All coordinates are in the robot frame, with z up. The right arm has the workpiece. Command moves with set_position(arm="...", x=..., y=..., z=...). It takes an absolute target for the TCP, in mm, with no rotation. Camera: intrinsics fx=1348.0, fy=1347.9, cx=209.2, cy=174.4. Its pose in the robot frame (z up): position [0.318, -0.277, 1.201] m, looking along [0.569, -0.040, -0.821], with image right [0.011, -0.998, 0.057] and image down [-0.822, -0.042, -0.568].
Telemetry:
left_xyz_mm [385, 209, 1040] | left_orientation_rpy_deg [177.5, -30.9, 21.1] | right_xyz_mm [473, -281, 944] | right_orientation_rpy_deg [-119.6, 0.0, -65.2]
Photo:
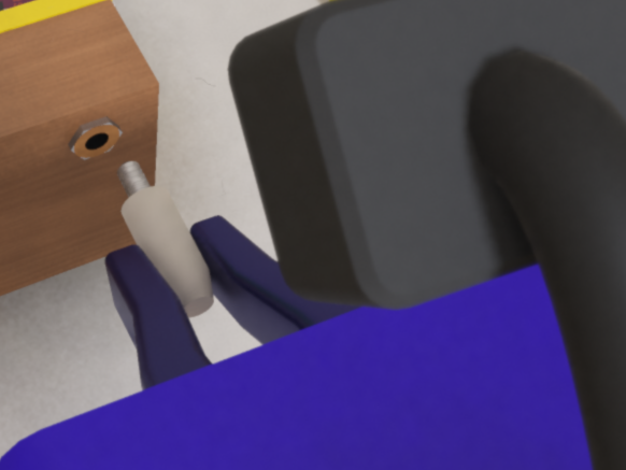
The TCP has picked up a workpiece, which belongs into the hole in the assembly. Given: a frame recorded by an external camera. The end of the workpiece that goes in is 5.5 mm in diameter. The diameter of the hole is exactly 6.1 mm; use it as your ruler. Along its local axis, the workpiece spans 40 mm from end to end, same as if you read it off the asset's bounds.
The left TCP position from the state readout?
[385, 209, 1040]
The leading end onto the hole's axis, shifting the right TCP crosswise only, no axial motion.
set_position(arm="right", x=472, y=-278, z=942)
